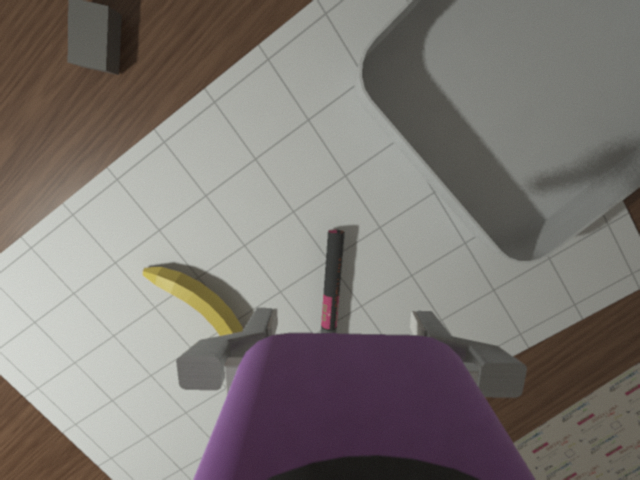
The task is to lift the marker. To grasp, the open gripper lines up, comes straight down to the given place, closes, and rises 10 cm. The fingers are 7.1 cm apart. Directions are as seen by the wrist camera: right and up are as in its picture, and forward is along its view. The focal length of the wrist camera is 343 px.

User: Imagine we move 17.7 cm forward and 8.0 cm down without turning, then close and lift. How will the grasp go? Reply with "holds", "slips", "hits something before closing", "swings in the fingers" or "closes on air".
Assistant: holds

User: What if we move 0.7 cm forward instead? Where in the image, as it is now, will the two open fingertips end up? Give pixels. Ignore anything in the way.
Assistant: [279, 313] and [407, 316]

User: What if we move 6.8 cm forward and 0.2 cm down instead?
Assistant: [289, 298] and [385, 300]

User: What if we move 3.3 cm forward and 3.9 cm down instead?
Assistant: [284, 366] and [396, 368]

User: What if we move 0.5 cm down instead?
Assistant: [277, 325] and [410, 327]

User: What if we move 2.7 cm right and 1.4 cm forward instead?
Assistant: [327, 311] and [451, 313]

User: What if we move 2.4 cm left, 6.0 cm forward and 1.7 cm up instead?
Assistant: [254, 273] and [354, 275]

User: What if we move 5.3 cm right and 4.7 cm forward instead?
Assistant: [365, 301] and [471, 303]

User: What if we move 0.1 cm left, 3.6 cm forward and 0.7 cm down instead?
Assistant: [283, 315] and [394, 317]
